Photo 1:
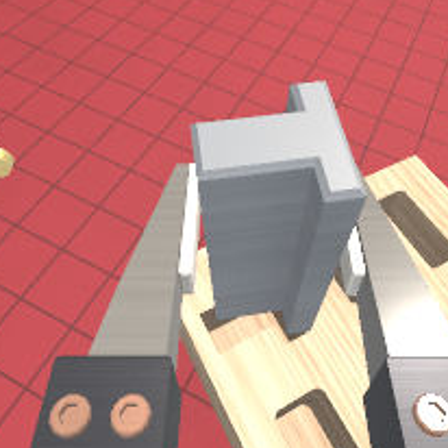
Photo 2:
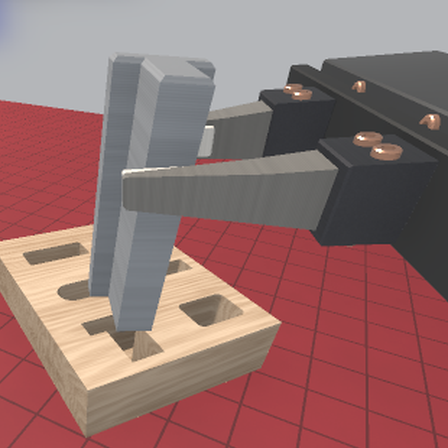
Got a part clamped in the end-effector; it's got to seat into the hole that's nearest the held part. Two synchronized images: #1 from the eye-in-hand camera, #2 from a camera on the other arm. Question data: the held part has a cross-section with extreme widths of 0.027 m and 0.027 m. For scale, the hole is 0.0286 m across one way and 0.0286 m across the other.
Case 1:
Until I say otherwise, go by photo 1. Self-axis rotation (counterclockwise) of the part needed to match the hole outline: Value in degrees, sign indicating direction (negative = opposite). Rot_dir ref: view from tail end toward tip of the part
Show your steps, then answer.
Across its tip, its midline runs from (218, 300) to (296, 289)
Matched to the hole, that would run from (222, 313) to (291, 276)
So it's rolled about 20° clockwise
Answer: 20
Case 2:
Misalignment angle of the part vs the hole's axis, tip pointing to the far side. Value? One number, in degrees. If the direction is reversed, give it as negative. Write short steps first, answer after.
Tip at (257, 294)
50 mm back along its center line: (264, 213)
If it were straight, that would be at (280, 204)
The difference has a component of 12.0 px to the near side
At about 3.72 px/mm, that's 12.0 / 3.72 = 3.2 mm
Its tail end leans asin(3.2 / 50) = 4° that way, so its tip points to the far side
Answer: 4
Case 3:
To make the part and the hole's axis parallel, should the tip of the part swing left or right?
Left
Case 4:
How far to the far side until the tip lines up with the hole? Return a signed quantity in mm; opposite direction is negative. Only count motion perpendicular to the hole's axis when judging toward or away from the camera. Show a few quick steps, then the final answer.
Photo 1: tip at (257, 294), hole at (248, 313)
Photo 2: tip at (126, 308), hole at (129, 334)
Let g be the gap along the axis, d the offset away from photo 1's camera, and s the offset to the right in photo 1
s ≈ 1.6 mm
In photo 1 it looks 6.1 mm out along the axis: 0.37 g + 0.93 d - 0.01 s = 6.1
In photo 2 it looks 9.6 mm out along the axis: 0.78 g + 0.07 d + 0.62 s = 9.6
Solving: g = 10.8 mm, d = 2.3 mm
Answer: -2.3
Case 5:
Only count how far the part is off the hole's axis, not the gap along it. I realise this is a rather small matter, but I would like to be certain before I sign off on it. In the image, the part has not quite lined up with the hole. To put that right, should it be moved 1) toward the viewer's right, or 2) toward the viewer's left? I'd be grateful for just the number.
2
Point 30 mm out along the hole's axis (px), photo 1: (257, 272)
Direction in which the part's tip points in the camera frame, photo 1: [-0.01, 0.56, 0.83]
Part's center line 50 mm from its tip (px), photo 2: (152, 175)
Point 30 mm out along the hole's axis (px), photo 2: (137, 267)
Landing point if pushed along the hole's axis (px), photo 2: (124, 331)
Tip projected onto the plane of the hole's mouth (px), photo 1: (254, 308)
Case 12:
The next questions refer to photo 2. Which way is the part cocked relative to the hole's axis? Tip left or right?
Left
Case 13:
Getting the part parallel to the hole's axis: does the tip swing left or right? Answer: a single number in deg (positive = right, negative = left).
3
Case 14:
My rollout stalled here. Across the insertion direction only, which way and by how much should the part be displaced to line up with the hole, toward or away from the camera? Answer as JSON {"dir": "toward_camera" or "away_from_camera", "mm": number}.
{"dir": "toward_camera", "mm": 1.9}
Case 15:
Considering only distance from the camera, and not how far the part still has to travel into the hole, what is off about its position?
It is too far from the camera
